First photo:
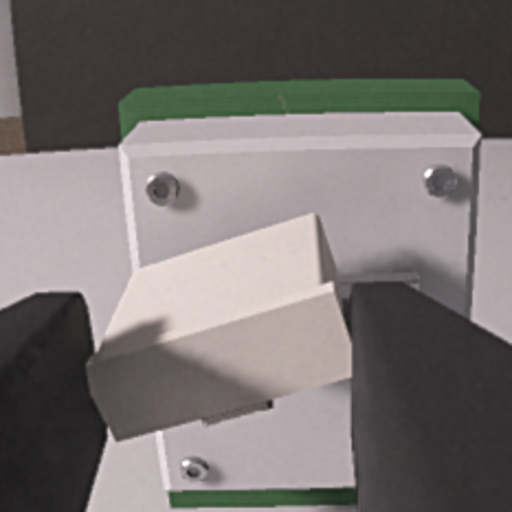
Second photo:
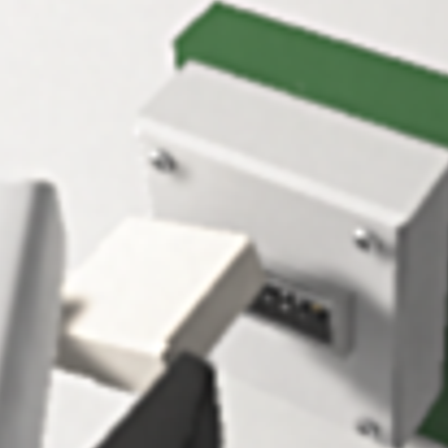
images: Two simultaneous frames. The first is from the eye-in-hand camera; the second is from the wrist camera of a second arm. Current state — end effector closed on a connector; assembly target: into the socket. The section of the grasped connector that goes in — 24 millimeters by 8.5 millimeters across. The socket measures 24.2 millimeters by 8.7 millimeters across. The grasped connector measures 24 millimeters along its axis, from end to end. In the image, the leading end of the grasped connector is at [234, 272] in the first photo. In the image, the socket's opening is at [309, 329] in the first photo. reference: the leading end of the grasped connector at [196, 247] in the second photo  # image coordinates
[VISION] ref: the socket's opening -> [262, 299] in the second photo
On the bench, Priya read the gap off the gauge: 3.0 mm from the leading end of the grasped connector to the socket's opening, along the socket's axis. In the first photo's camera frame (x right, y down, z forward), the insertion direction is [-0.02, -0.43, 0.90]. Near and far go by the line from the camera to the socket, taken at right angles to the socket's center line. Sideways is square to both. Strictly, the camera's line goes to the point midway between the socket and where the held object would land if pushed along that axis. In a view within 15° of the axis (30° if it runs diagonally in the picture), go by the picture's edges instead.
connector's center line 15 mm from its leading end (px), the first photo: [224, 327]
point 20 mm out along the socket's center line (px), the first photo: [312, 413]
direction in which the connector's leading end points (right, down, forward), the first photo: [-0.03, -0.43, 0.90]
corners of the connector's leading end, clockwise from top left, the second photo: [126, 215], [253, 236], [270, 280], [145, 258]
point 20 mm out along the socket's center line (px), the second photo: [188, 392]
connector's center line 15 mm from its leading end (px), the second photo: [138, 315]
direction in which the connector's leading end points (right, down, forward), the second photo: [0.51, -0.59, 0.63]
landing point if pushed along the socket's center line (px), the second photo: [208, 234]
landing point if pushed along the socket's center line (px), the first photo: [236, 262]
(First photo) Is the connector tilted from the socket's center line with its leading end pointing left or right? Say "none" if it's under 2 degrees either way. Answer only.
none
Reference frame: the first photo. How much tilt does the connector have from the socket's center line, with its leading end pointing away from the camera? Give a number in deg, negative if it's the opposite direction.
0.2
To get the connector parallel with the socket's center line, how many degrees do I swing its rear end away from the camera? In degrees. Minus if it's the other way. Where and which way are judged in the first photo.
0.2
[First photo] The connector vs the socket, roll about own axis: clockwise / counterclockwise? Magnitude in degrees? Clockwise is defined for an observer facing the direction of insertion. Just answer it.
counterclockwise, 16.3 degrees
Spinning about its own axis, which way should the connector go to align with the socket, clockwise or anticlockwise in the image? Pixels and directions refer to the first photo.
It should go clockwise.
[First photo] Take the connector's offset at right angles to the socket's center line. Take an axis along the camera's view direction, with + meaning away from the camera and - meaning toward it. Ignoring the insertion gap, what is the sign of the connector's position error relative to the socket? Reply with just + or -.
-
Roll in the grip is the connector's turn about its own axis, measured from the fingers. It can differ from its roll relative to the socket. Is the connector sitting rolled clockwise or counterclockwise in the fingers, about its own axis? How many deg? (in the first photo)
counterclockwise, 16.3 degrees
